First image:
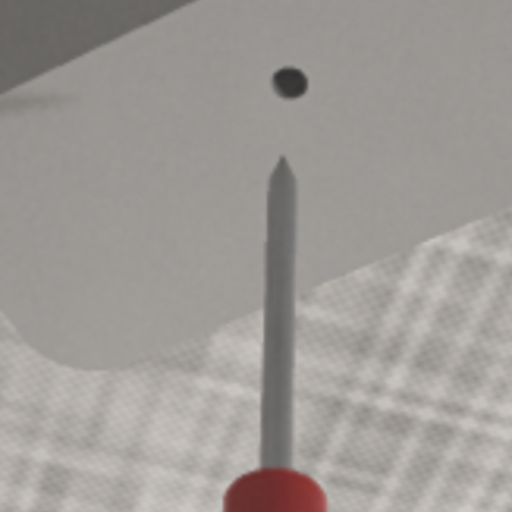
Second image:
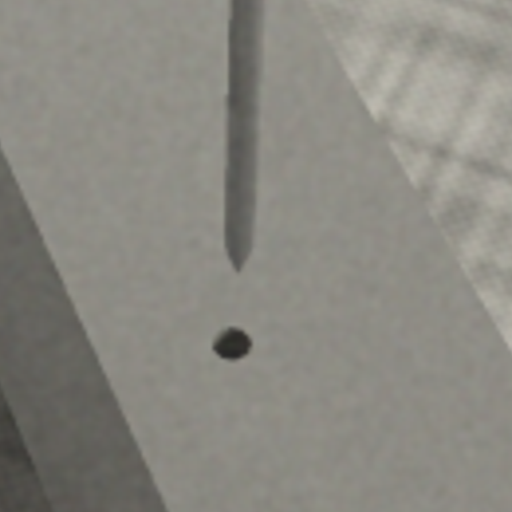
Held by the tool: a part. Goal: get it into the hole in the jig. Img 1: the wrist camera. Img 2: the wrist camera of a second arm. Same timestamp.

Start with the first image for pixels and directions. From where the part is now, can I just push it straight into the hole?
Yes. It's lined up and straight, so push it straight in.
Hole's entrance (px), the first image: (289, 83)
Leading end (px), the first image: (283, 157)
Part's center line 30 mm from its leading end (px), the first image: (276, 447)
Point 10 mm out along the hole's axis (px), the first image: (288, 162)
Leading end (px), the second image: (238, 271)
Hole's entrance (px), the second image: (231, 343)
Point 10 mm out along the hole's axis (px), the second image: (234, 256)
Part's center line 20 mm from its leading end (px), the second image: (246, 59)
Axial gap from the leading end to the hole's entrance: 9.0 mm
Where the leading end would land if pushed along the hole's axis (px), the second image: (235, 348)
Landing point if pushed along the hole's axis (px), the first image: (284, 86)
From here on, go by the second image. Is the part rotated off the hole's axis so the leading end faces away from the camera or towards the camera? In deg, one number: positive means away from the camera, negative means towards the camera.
0
